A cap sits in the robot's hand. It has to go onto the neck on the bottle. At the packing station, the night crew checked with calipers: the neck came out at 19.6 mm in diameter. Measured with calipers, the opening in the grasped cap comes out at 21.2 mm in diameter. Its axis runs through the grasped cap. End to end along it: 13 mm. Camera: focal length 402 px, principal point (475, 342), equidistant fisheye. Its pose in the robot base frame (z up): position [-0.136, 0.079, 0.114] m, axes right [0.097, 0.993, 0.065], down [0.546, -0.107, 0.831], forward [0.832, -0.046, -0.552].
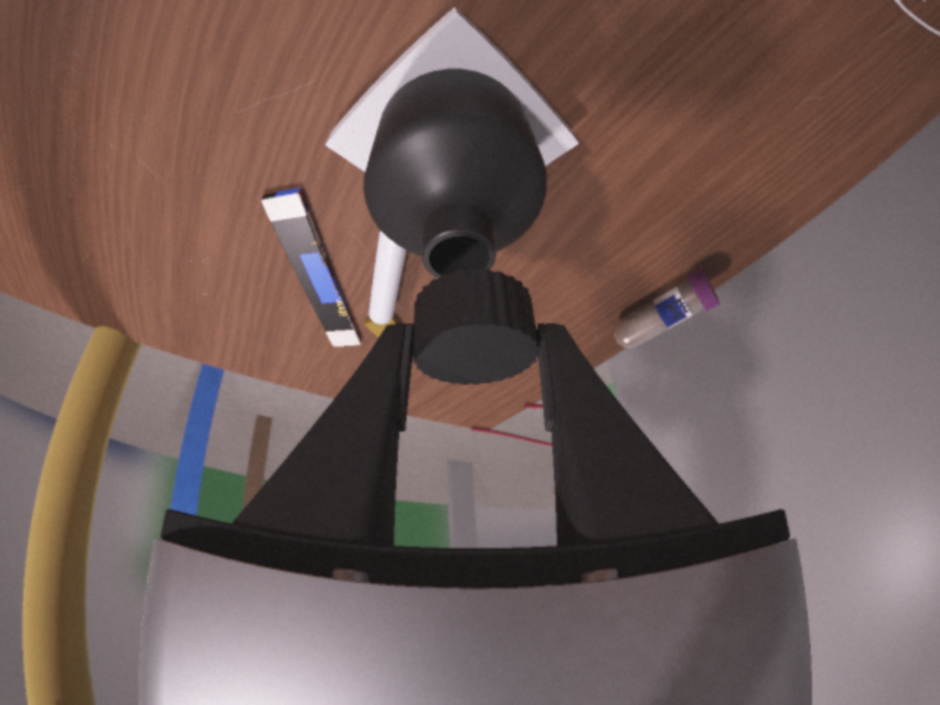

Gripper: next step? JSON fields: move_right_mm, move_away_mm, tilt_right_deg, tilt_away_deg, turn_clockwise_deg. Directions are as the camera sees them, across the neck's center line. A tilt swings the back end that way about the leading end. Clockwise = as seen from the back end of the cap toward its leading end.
{"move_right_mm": -2.5, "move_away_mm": 2.7, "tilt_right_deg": 0, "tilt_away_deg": -3, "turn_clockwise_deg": 0}
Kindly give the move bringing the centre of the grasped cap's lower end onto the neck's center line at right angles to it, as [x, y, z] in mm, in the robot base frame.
[2.5, -2.7, 0.0]
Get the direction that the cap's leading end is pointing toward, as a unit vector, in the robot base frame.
[-0.06, 0.01, -1.00]
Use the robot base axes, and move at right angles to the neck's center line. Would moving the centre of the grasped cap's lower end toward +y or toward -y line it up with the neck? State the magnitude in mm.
-y, 2.7 mm
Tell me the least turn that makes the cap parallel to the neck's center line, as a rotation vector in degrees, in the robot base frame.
[-1, -3, 0]
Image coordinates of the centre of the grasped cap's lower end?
(473, 306)
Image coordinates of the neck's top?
(459, 258)
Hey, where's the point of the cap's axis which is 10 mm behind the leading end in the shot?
(475, 344)
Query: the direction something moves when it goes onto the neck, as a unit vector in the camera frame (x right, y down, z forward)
[-0.06, -0.83, 0.55]
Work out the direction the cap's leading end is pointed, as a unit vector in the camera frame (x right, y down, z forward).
[-0.06, -0.86, 0.50]
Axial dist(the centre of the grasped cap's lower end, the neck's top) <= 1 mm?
No
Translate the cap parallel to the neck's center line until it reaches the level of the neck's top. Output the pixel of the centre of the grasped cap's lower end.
(468, 250)
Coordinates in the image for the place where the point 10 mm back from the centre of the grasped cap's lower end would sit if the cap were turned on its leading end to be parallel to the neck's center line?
(475, 343)
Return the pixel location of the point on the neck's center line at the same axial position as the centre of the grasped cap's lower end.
(462, 314)
